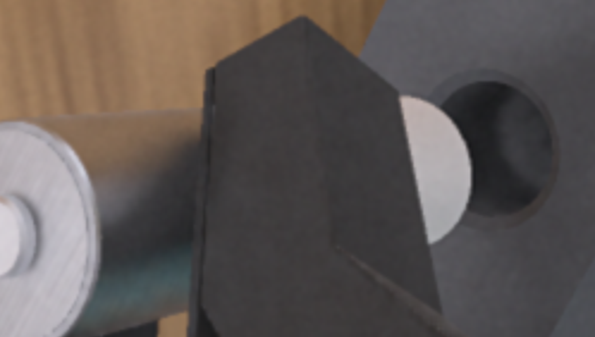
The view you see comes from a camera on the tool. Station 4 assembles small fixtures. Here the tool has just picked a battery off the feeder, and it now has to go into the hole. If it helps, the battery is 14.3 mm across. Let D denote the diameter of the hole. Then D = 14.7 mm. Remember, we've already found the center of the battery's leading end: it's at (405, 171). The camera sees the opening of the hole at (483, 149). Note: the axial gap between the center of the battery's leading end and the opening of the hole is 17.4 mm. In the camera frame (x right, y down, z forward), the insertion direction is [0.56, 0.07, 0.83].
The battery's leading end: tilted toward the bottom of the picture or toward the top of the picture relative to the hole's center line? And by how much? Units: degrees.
0°
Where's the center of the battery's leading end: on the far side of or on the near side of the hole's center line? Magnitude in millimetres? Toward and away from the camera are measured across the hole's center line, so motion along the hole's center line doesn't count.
0 mm
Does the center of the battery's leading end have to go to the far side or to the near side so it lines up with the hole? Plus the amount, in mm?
0 mm
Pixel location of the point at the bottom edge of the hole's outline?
(495, 217)
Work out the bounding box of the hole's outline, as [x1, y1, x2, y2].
[423, 81, 547, 218]
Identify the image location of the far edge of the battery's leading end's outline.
(342, 180)
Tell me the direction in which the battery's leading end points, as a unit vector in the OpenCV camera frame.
[0.56, 0.07, 0.83]
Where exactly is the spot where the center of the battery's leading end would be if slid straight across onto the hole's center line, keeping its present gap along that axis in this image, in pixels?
(405, 160)
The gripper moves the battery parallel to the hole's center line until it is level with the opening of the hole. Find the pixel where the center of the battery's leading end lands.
(482, 158)
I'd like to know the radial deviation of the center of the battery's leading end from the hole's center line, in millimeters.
1
